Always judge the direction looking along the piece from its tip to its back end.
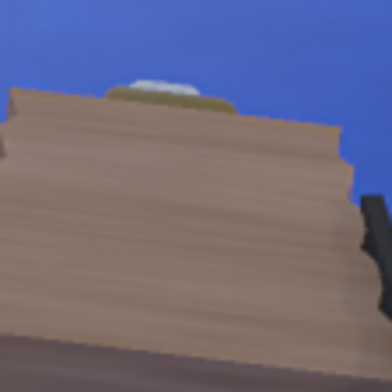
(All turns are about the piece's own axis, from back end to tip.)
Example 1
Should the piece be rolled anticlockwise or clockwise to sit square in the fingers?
Clockwise

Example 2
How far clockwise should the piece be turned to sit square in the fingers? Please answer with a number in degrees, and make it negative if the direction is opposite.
7
